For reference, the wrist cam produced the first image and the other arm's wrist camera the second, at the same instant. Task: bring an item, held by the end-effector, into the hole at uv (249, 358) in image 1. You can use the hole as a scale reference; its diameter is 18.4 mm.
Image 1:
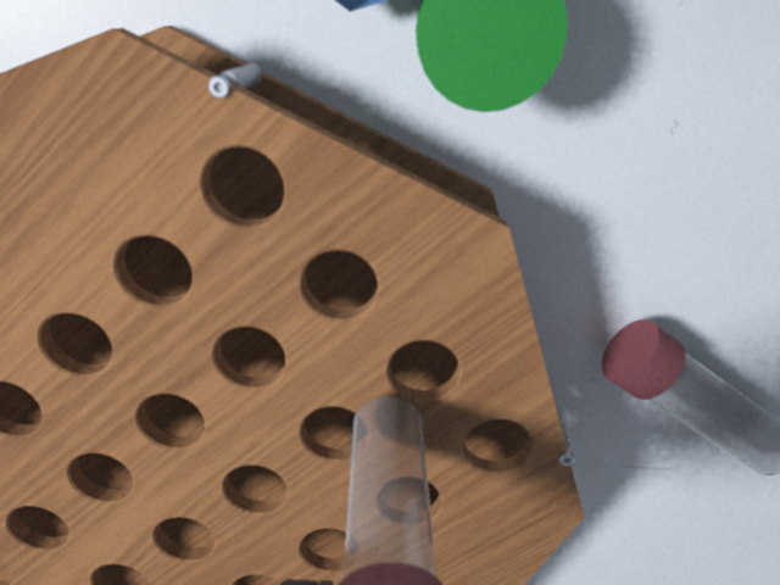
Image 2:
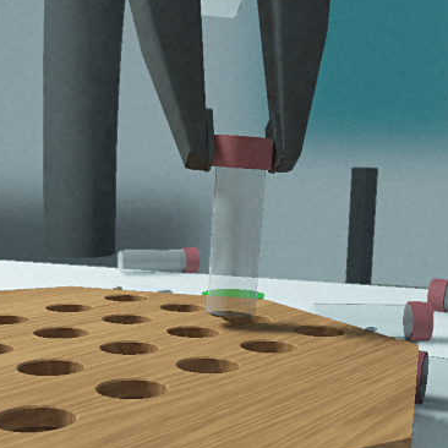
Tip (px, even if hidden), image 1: [387, 422]
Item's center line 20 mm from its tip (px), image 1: [388, 476]
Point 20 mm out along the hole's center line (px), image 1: [228, 405]
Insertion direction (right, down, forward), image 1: [0.03, -0.43, 0.90]
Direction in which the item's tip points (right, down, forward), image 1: [-0.01, -0.42, 0.91]
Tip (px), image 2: [230, 314]
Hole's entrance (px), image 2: [128, 318]
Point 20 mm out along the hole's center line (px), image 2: [128, 265]
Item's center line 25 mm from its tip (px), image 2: [235, 246]
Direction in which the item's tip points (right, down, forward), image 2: [-0.07, 0.98, 0.18]
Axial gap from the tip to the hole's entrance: 4.1 mm
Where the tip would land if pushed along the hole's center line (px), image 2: [230, 325]
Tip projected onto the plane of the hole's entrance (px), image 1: [388, 412]

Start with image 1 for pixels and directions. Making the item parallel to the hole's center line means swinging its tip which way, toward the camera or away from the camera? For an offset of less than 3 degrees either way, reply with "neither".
neither

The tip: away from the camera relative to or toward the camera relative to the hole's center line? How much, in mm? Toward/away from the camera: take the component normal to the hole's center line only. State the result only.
6.9 mm away

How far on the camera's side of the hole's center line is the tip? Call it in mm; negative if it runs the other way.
-6.9
